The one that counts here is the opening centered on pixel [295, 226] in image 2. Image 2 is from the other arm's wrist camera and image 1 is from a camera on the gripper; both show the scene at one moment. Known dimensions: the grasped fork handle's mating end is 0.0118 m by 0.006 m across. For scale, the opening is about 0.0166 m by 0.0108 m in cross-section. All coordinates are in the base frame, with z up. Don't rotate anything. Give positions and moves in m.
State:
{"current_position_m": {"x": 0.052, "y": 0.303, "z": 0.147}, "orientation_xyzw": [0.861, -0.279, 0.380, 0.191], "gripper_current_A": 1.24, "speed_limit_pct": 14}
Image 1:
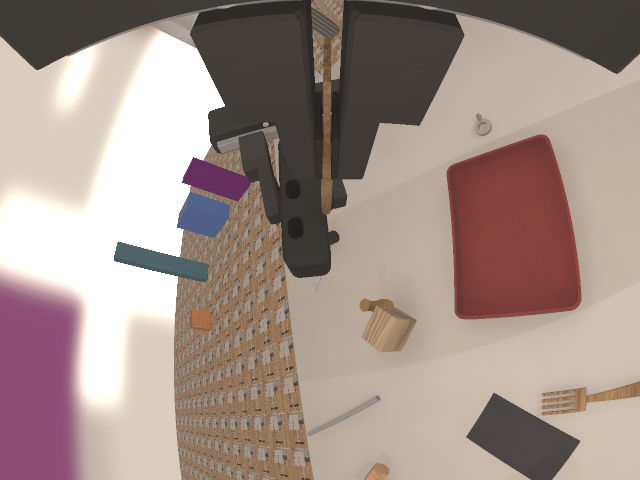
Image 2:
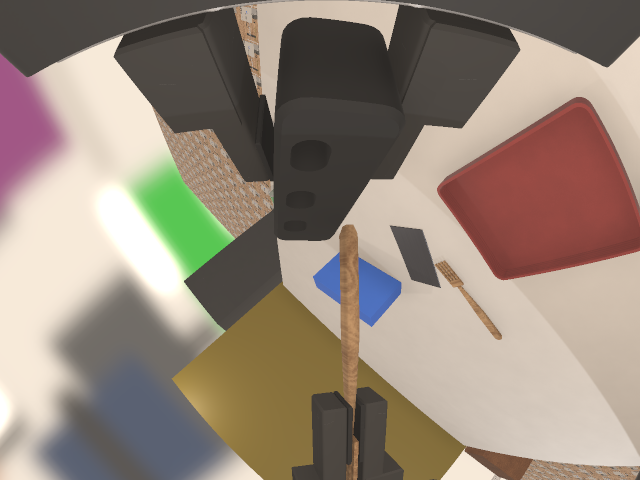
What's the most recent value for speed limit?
14%

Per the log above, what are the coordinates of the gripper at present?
{"x": 0.052, "y": 0.303, "z": 0.147}
